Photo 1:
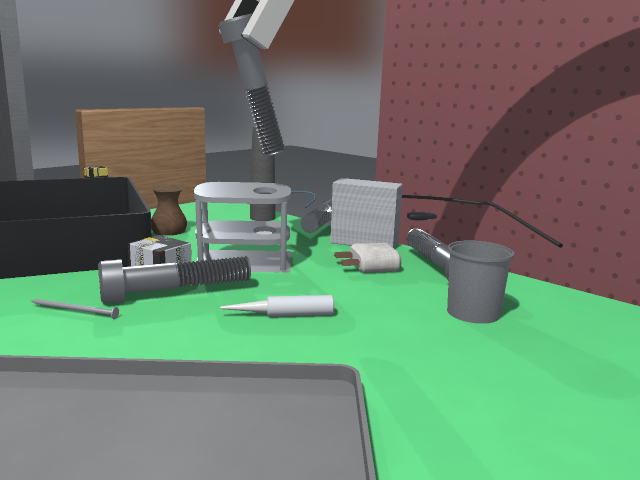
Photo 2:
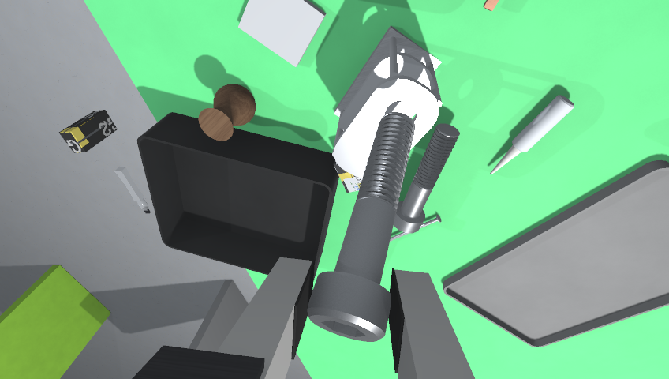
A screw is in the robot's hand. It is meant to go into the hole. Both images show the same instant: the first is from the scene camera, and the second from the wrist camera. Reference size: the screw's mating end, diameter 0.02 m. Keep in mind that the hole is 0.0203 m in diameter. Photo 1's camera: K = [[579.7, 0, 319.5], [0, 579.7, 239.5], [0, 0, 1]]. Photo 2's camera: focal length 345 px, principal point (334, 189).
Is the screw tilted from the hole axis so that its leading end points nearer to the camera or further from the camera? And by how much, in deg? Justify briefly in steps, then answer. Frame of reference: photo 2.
Leading end at (397, 124)
50 mm back along its center line: (377, 198)
If it were straight, that would be at (399, 185)
The difference has a component of 15.6 px further from the camera
At about 1.62 px/mm, that's 15.6 / 1.62 = 9.6 mm
Its tail end leans asin(9.6 / 50) = 11° that way, so its leading end points nearer to the camera
Answer: 11° nearer
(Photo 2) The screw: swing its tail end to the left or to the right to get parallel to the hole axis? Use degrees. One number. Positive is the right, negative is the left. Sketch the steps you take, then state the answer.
Leading end at (397, 124)
50 mm back along its center line: (377, 198)
If it were straight, that would be at (399, 185)
The difference has a component of 22.9 px to the left
At about 2.21 px/mm, that's 22.9 / 2.21 = 10.4 mm
Its tail end leans asin(10.4 / 50) = 12° that way, so its leading end points to the right
Answer: 12
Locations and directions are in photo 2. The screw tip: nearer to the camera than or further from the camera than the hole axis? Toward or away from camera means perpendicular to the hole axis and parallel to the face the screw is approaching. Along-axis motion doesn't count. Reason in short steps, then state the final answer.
Photo 2: leading end at (397, 124), hole at (400, 115)
Photo 1: leading end at (275, 152), hole at (264, 190)
Let g be the gap along the axis, d the offset away from photo 2's camera, and s the offset to the right in photo 2
s ≈ -2.2 mm
In photo 2 it looks 5.1 mm out along the axis: 0.5 g + 0.86 d + 0.01 s = 5.1
In photo 1 it looks 32.2 mm out along the axis: 0.95 g - 0.18 d - 0.24 s = 32.2
Solving: g = 31.0 mm, d = -12.1 mm
Answer: Nearer
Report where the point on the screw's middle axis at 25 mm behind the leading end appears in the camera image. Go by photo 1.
(266, 124)
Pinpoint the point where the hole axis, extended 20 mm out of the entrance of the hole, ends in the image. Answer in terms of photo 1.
(265, 167)
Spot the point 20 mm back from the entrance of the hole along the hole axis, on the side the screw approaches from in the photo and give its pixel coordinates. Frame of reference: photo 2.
(401, 132)
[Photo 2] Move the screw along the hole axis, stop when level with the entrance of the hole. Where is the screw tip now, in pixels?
(396, 98)
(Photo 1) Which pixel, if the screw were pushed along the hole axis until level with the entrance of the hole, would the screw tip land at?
(274, 187)
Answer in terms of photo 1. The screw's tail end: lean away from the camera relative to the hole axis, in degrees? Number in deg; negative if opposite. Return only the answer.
3
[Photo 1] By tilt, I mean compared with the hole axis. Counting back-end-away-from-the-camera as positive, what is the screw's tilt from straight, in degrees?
3 degrees
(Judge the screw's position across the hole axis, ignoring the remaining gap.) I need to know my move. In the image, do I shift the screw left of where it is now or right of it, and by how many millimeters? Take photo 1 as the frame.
Left of it, 8.3 mm
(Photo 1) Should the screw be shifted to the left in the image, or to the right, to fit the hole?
It should be shifted to the left.
